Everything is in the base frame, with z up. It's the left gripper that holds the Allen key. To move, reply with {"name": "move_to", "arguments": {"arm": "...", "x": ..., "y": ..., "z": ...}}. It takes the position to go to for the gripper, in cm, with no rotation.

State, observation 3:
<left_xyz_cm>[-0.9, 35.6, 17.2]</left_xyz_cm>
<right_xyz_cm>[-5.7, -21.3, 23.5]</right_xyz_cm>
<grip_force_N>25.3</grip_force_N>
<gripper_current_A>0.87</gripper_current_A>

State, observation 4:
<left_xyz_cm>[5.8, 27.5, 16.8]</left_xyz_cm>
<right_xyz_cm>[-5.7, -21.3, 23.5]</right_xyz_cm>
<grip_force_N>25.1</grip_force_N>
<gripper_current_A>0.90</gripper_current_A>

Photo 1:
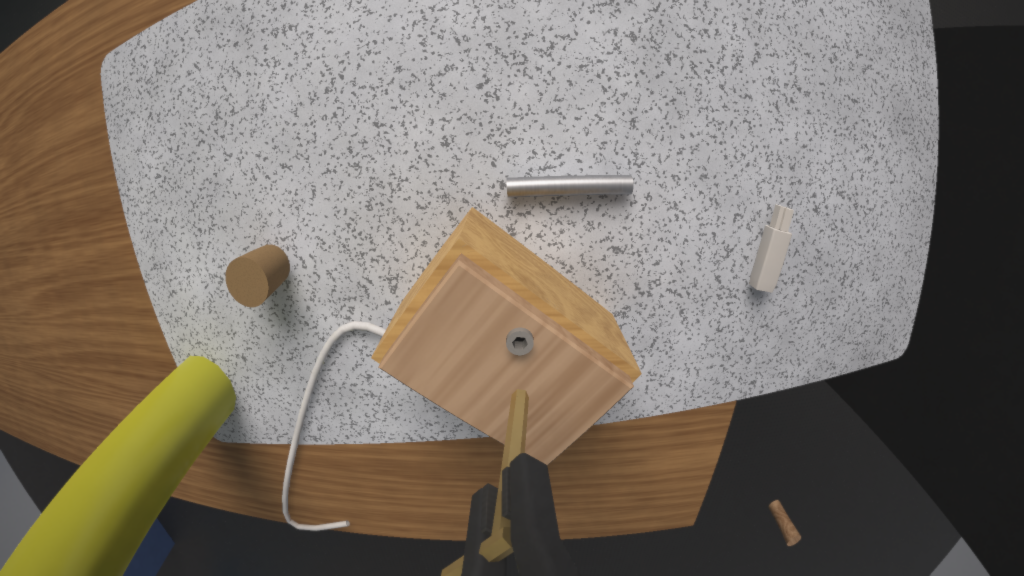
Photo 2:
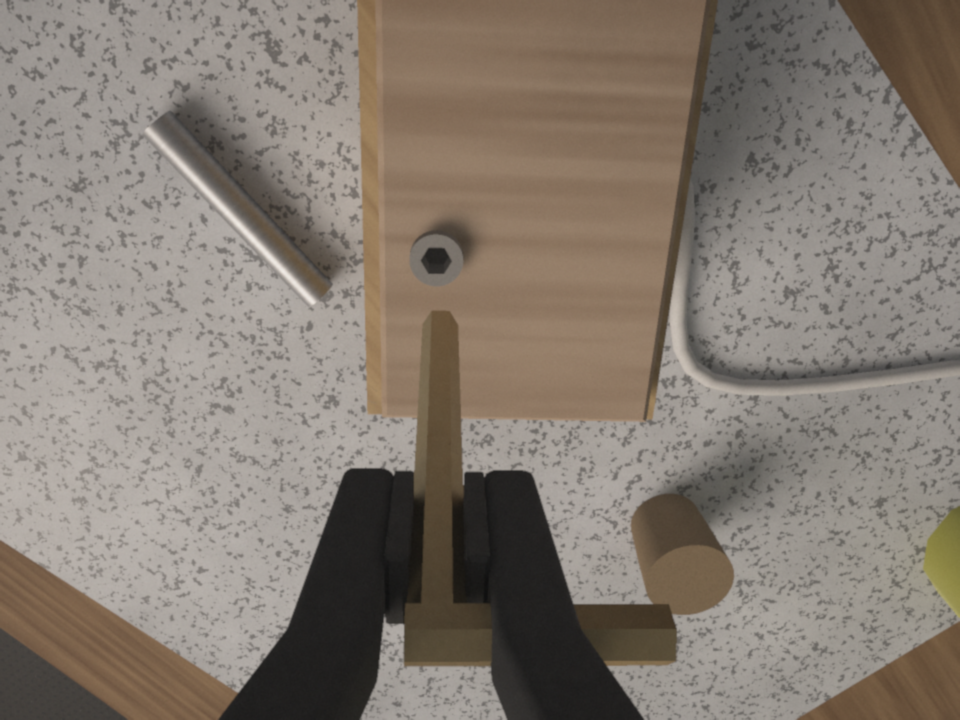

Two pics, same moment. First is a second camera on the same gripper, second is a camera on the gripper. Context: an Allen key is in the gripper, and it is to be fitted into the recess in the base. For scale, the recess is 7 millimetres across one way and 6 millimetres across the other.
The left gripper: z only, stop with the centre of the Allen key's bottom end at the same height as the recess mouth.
{"name": "move_to", "arguments": {"arm": "left", "x": 5.8, "y": 27.5, "z": 13.1}}
